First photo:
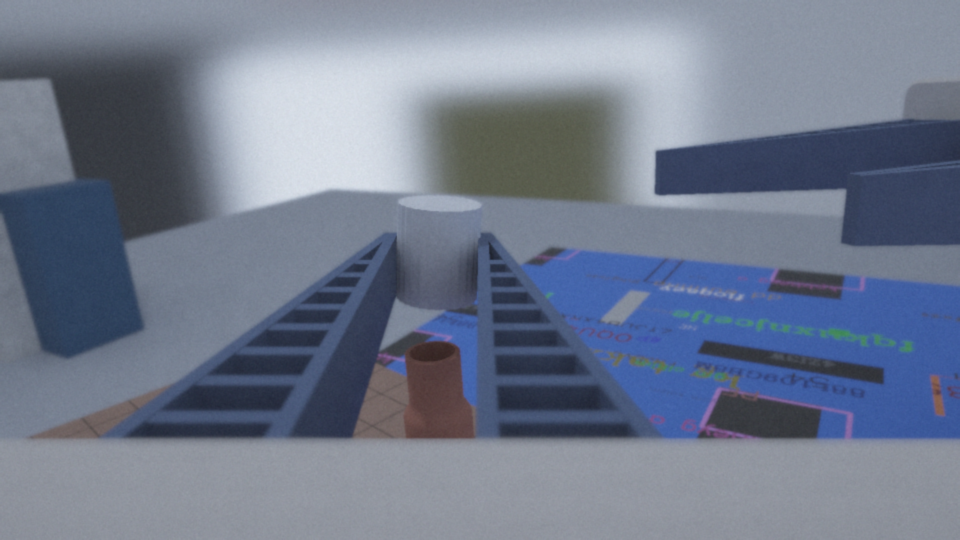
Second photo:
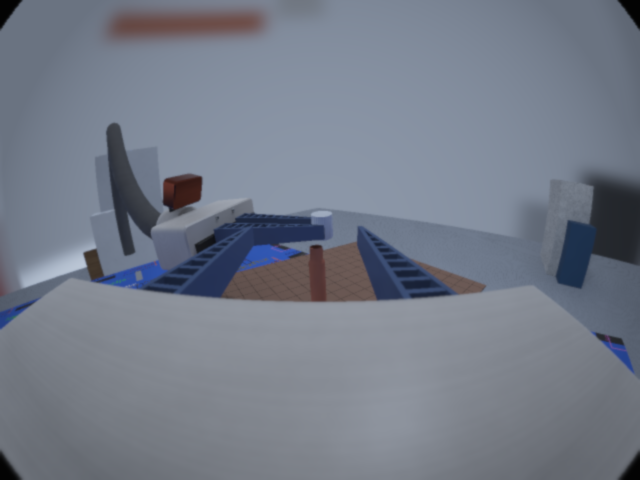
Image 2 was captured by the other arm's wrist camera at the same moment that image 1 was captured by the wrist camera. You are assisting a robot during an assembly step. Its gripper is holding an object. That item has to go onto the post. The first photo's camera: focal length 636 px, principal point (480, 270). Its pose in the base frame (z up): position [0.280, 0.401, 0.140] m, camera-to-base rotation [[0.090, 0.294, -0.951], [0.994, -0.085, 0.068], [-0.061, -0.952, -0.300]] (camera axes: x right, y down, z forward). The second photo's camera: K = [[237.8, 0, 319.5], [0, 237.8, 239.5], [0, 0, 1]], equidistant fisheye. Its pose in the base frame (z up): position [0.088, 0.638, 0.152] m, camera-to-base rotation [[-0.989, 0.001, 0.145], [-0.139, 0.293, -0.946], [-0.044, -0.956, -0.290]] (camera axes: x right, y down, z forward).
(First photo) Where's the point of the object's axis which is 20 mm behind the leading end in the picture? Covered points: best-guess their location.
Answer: (439, 222)
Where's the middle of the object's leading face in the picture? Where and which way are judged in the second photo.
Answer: (322, 236)
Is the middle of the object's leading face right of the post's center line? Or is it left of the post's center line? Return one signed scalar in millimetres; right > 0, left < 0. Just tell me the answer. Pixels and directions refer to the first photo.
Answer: 2
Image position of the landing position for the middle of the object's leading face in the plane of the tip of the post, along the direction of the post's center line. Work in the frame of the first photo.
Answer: (440, 338)
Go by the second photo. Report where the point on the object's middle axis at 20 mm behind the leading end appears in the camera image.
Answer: (321, 218)
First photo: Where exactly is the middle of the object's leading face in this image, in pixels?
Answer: (436, 296)
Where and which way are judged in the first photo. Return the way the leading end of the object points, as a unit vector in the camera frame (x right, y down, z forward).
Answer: [-0.06, 0.96, 0.29]
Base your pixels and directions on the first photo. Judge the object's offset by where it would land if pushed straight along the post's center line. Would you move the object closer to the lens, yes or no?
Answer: Yes
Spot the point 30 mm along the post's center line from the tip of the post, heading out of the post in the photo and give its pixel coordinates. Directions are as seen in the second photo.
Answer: (314, 219)
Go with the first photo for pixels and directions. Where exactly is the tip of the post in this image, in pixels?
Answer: (432, 351)
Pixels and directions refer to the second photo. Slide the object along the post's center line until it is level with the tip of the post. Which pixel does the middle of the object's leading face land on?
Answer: (323, 247)
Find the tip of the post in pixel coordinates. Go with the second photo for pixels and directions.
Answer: (315, 246)
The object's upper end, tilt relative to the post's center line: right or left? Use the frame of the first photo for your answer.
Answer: Right
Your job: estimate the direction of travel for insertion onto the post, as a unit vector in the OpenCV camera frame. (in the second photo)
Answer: [0.04, 0.96, 0.29]
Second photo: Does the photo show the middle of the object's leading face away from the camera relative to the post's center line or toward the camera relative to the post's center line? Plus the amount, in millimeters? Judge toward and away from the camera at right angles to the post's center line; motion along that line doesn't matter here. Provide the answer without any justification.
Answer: Toward, 3 mm
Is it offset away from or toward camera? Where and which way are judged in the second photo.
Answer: Toward
